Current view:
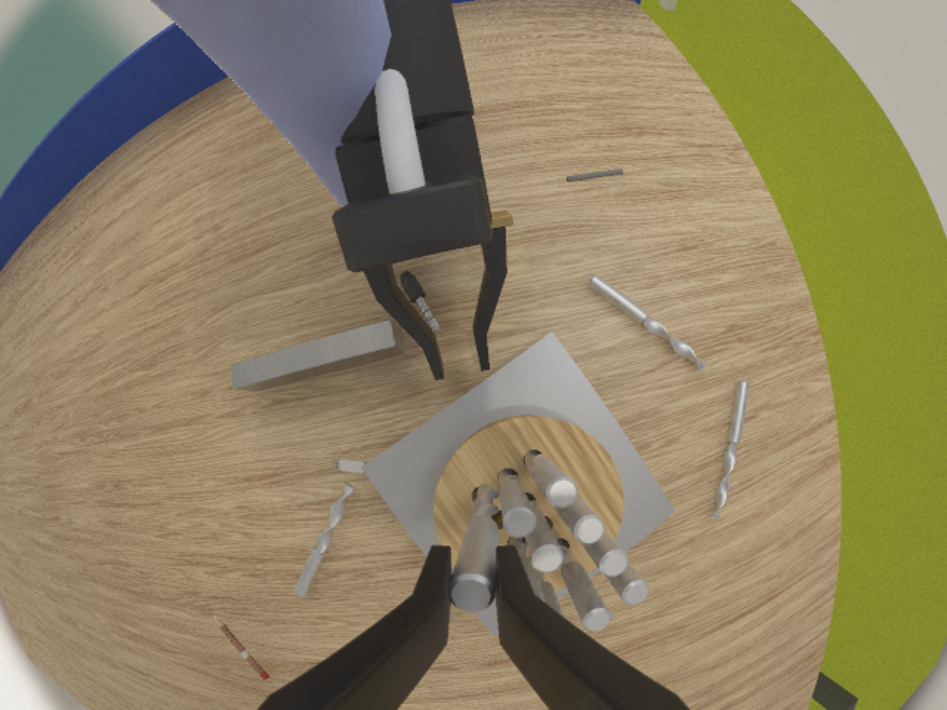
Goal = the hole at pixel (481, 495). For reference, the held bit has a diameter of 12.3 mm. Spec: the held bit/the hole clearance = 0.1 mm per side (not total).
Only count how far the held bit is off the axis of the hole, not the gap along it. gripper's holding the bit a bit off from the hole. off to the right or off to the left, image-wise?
to the right

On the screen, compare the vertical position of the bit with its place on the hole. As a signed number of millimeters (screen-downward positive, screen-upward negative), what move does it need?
+6.4 mm

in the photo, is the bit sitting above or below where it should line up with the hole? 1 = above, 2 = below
1

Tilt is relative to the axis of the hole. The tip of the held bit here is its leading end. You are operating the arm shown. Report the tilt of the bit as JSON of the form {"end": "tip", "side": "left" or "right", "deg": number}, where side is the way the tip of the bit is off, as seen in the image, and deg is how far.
{"end": "tip", "side": "right", "deg": 2}

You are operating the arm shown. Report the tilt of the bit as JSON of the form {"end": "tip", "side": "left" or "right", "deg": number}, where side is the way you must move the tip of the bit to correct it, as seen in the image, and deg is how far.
{"end": "tip", "side": "left", "deg": 2}
